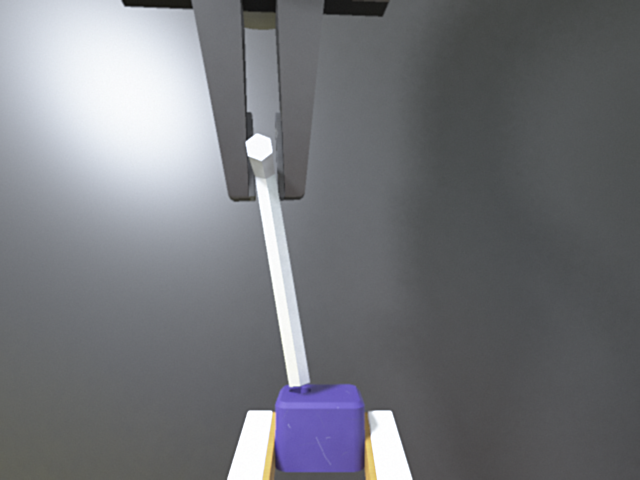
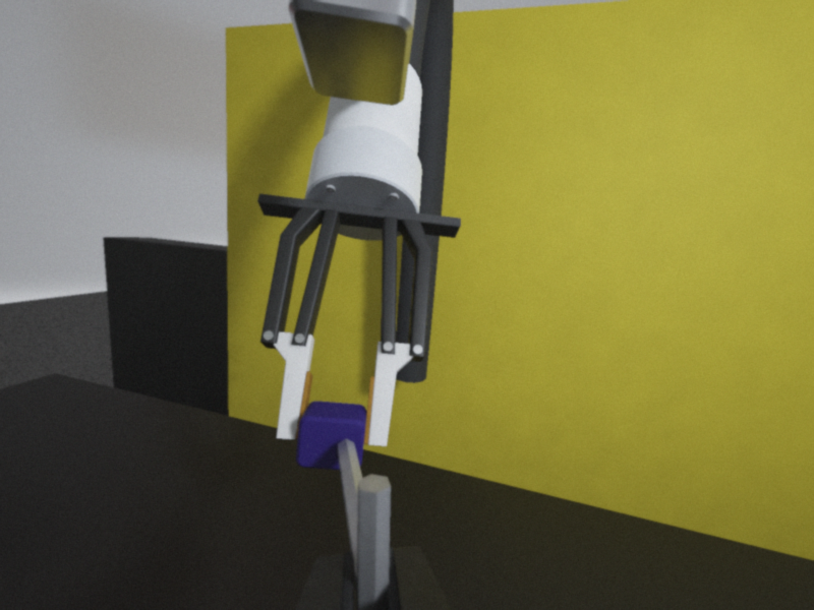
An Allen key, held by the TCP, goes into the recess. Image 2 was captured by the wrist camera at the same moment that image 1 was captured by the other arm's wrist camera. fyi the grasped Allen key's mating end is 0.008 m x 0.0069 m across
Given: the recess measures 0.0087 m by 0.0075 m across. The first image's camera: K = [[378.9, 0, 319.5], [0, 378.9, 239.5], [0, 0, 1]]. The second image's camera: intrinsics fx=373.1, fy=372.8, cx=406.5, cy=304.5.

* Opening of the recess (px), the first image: [300, 389]
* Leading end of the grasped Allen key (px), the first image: [299, 383]
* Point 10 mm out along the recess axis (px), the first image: [300, 360]
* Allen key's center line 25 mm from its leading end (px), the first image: [287, 311]
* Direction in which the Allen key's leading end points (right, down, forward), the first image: [0.17, 0.98, -0.07]
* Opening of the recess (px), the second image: [345, 454]
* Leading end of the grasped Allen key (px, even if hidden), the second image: [345, 447]
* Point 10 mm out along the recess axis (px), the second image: [343, 466]
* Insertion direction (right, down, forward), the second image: [-0.07, -0.10, 0.99]
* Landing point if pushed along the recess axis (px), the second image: [346, 443]
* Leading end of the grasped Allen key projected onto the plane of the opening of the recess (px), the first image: [299, 393]
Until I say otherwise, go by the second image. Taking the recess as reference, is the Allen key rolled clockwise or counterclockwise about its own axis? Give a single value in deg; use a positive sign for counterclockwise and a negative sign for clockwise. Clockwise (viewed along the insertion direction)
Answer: 4.8
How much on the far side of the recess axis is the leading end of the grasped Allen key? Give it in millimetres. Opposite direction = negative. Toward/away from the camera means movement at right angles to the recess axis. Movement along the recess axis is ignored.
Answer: -4.8
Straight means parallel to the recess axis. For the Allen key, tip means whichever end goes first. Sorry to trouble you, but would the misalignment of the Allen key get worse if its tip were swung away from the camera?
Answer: Yes
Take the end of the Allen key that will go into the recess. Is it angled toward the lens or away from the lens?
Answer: Away from the lens
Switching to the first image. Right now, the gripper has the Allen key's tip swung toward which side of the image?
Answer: Right
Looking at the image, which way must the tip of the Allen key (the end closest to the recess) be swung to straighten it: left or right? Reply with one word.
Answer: left
